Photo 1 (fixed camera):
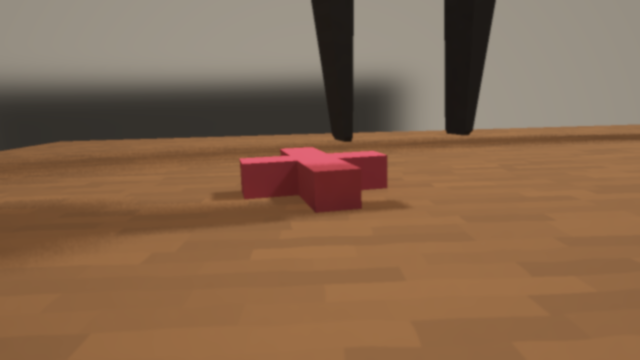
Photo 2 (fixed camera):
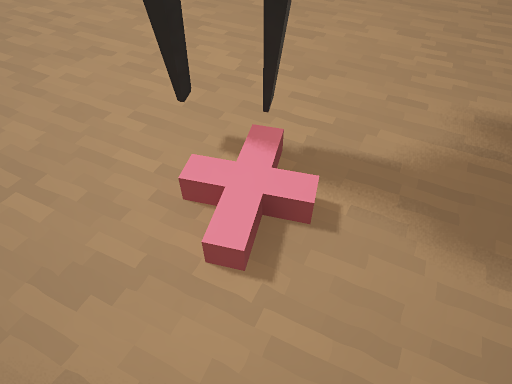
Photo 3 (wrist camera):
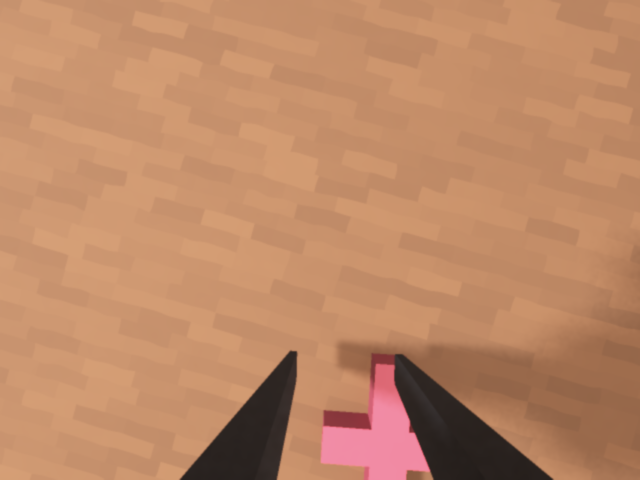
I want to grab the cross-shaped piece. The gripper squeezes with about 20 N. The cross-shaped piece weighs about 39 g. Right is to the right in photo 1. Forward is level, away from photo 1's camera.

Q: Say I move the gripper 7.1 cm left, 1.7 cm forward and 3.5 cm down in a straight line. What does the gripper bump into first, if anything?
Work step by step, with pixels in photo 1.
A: Path of the gripper's tip: (402, 137) to (235, 215)
Height above the table: 2.8 cm to -0.7 cm
After 5.0 cm, a finger hits the cross-shaped piece at (340, 159).
Answer: The cross-shaped piece
